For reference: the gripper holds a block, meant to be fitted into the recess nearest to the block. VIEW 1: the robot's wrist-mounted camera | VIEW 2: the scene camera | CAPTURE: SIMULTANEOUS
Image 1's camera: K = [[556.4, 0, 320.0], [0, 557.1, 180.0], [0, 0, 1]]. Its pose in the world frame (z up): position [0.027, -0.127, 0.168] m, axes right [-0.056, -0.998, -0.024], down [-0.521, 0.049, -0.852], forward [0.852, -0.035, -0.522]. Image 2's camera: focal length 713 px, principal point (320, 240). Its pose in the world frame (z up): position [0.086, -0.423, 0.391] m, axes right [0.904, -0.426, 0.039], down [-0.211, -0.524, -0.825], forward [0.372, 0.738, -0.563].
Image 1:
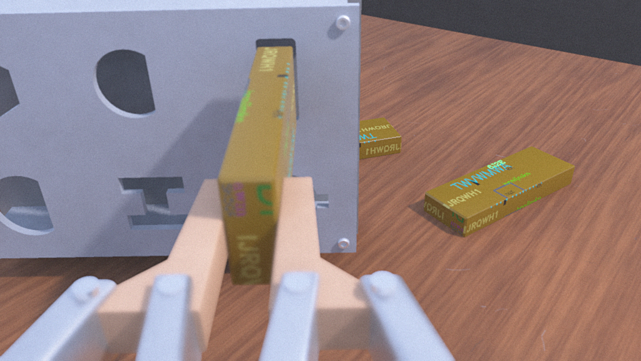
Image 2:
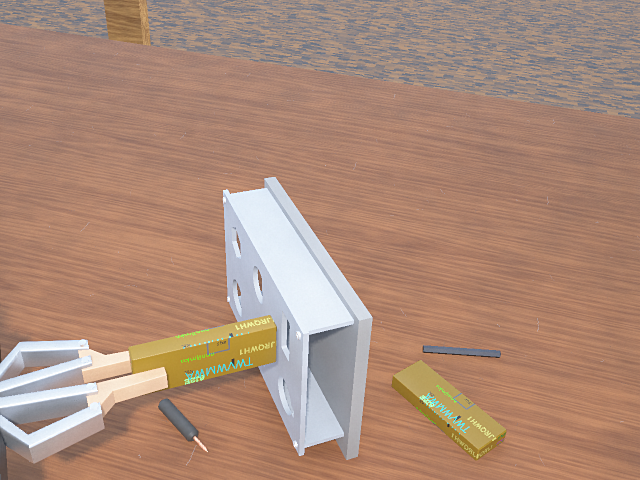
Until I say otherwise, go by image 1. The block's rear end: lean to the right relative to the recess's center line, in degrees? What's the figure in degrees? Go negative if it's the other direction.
0
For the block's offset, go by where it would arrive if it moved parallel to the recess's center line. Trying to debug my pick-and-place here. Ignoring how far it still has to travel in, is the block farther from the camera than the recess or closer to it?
Closer
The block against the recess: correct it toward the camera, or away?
away
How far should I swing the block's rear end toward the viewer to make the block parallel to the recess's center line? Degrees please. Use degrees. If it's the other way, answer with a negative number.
0
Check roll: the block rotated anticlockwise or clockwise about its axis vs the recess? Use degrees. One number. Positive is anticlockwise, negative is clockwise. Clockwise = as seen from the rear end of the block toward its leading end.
0
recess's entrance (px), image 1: (277, 81)
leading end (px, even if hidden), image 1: (277, 87)
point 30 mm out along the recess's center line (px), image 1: (271, 117)
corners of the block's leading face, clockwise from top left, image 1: (259, 48), (290, 47), (294, 123), (265, 123)
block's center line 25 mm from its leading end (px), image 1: (272, 117)
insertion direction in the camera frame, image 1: [0.00, -0.52, 0.85]
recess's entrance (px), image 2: (285, 336)
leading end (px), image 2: (273, 338)
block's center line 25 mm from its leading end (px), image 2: (234, 347)
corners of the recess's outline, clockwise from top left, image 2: (281, 309), (289, 324), (289, 362), (281, 347)
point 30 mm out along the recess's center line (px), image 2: (238, 347)
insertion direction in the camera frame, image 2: [0.93, -0.18, 0.33]
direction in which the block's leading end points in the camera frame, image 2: [0.93, -0.18, 0.33]
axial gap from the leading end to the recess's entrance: 7.7 mm
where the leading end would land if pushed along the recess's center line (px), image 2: (285, 335)
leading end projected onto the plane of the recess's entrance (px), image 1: (279, 79)
